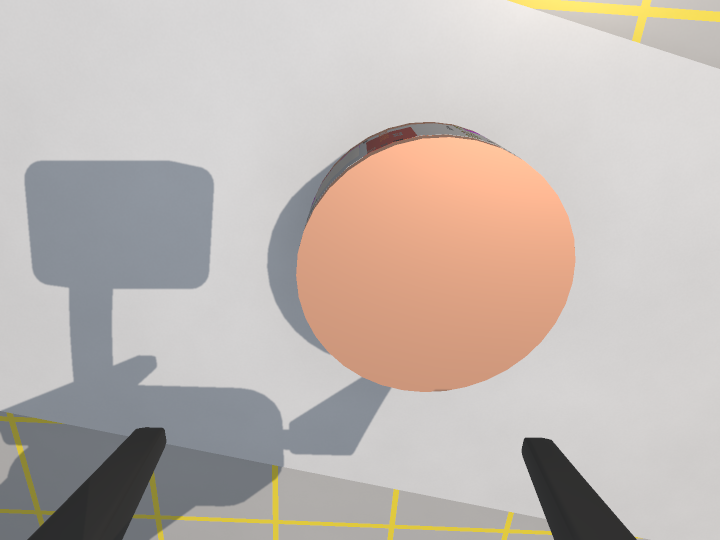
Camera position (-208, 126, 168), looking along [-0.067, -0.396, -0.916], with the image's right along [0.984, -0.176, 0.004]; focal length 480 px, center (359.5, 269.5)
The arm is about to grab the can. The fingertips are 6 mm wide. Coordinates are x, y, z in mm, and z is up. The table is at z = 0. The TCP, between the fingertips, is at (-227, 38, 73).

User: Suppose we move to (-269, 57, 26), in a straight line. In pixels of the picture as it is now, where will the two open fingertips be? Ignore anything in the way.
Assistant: (77, 308) and (351, 317)

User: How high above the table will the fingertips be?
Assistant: 26 mm

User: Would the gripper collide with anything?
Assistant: Yes
